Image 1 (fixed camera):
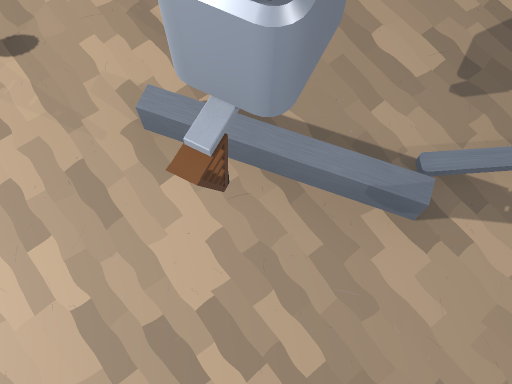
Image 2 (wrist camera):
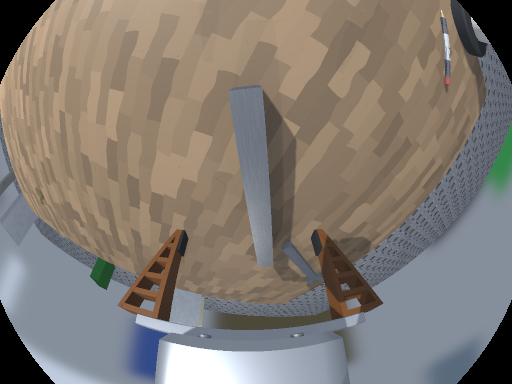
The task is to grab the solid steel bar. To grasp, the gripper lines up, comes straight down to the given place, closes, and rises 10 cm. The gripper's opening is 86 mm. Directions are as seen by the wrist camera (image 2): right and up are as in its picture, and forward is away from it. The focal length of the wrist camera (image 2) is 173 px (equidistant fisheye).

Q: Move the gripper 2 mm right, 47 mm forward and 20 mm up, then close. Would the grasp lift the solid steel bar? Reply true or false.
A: true
